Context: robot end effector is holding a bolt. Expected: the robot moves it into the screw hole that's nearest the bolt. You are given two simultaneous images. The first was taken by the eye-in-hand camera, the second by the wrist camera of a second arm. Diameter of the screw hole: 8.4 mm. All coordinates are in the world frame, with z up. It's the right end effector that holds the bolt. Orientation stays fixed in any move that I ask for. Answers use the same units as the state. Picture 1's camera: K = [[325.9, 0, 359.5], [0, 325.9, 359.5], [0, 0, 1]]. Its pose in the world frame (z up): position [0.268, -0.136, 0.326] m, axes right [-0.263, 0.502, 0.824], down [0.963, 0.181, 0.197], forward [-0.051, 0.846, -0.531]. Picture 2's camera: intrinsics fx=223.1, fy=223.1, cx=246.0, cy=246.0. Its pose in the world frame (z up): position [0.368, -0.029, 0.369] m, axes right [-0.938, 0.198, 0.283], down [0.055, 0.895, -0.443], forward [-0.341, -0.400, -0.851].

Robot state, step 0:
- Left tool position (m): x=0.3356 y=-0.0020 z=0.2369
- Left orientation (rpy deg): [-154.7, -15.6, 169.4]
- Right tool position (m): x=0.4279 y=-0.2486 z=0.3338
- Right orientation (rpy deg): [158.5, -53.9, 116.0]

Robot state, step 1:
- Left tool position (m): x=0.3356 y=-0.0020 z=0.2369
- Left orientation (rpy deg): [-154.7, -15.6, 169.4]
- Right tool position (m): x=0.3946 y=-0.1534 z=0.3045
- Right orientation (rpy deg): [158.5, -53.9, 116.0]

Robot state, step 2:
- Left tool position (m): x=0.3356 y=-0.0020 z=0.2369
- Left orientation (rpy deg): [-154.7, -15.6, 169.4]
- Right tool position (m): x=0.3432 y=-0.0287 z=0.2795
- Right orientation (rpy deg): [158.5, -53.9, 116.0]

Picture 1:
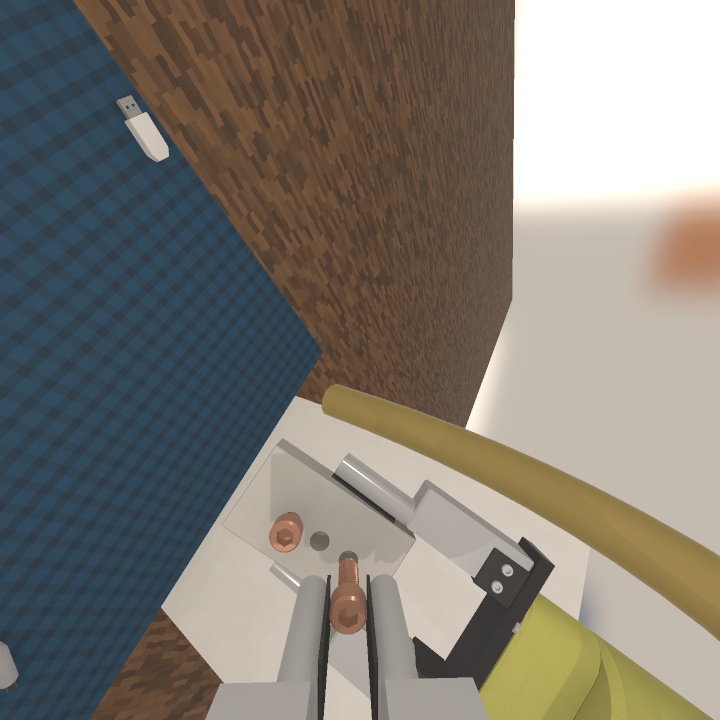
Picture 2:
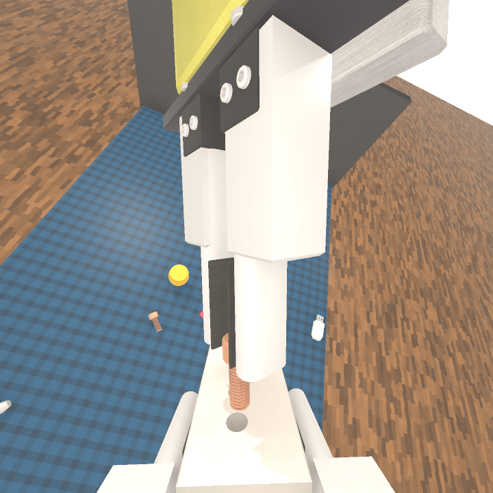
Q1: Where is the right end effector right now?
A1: x=0.3432 y=-0.0287 z=0.2795
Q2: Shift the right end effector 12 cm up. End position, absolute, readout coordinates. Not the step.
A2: x=0.3432 y=-0.0287 z=0.3995
